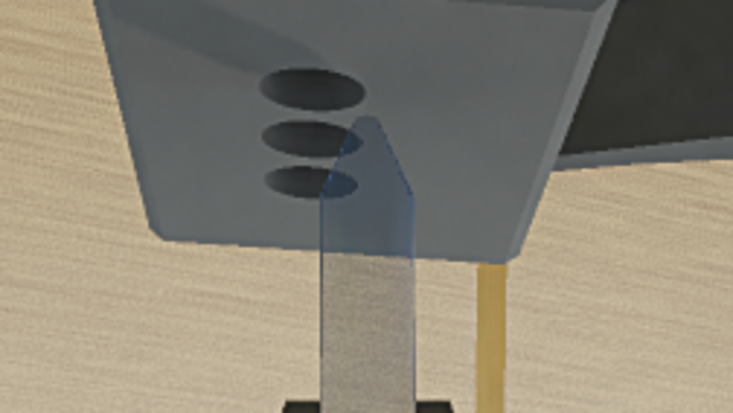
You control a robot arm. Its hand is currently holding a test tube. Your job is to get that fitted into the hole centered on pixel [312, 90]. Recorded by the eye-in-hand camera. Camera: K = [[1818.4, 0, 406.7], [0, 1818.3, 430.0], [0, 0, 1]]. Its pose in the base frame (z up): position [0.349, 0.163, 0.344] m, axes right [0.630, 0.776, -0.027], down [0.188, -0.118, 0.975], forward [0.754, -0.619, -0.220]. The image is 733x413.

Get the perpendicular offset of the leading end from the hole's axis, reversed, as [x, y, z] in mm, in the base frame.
[-4.0, -3.2, -0.1]

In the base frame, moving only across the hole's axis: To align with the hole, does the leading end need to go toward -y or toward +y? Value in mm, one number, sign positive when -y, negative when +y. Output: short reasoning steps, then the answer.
Move to the right ≈ -5.0 mm, along [0.68, 0.74, 0.03]
Move further from the camera ≈ -0.8 mm, along [0.74, -0.68, 0.00]
y: -5.0 × 0.74 + -0.8 × -0.68 = -3.2 mm
=> 3.2

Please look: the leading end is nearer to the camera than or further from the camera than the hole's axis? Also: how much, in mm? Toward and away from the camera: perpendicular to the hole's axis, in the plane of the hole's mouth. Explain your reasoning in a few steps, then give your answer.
Leading end at (366, 120), hole at (312, 90)
Gap along the axis ≈ 2.1 mm
Pushed straight in, it lands at (368, 98)
Its miss has a component of 3.5 px further from the camera
Scale that way ≈ 4.41 px/mm
Offset = 3.5 / 4.41 = 0.8 mm
=> Further, 0.8 mm

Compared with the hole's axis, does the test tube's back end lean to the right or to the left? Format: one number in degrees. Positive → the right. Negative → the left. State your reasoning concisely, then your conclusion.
Leading end at (366, 120)
20 mm back along its center line: (367, 332)
If it were straight, that would be at (353, 335)
The difference has a component of 13.9 px to the right
At about 11.51 px/mm, that's 13.9 / 11.51 = 1.2 mm
Its back end leans asin(1.2 / 20) = 3° that way, so its leading end points to the left
=> 3

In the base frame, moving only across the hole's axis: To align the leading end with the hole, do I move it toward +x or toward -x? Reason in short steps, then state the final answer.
Move to the right ≈ -5.0 mm, along [0.68, 0.74, 0.03]
Move further from the camera ≈ -0.8 mm, along [0.74, -0.68, 0.00]
x: -5.0 × 0.68 + -0.8 × 0.74 = -4.0 mm
=> -x

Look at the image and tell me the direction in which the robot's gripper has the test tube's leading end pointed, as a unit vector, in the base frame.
[0.01, -0.06, -1.00]
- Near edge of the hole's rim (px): (313, 68)
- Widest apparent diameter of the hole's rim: 107 px
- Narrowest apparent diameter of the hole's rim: 42 px
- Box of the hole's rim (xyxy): [258, 68, 365, 111]
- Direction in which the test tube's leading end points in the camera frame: [-0.01, -0.97, 0.26]
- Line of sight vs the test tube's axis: 65°
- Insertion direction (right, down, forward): [0.05, -0.97, 0.22]
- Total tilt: 4°
